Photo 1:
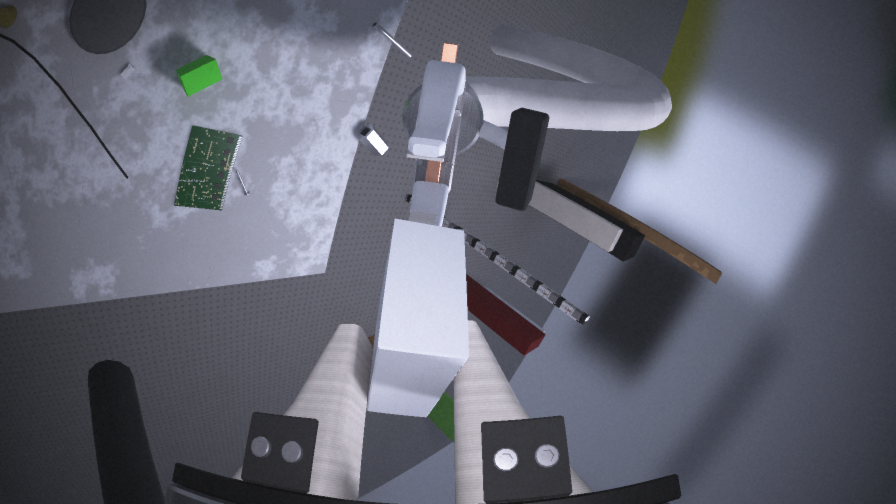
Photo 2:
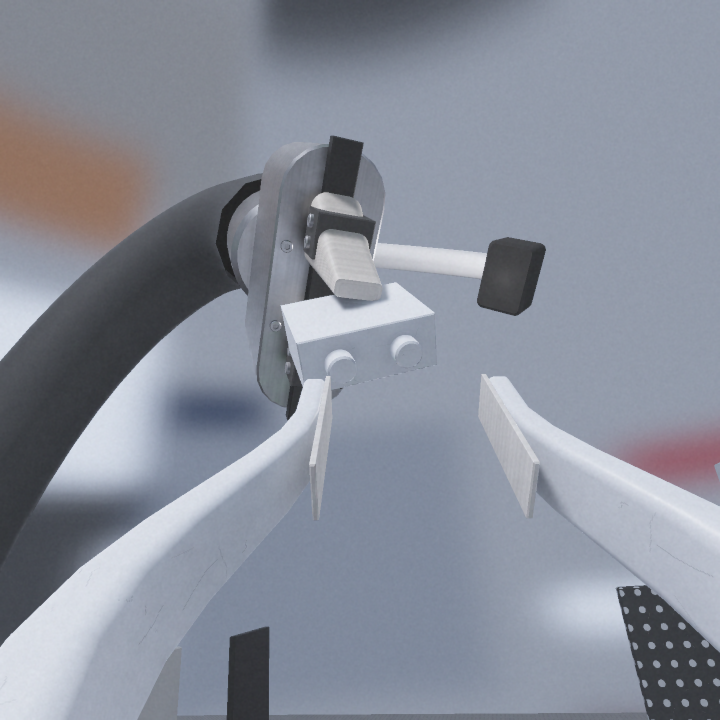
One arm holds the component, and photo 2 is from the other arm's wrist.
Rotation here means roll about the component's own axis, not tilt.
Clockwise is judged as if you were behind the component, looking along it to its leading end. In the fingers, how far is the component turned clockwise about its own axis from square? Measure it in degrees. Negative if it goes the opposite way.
19
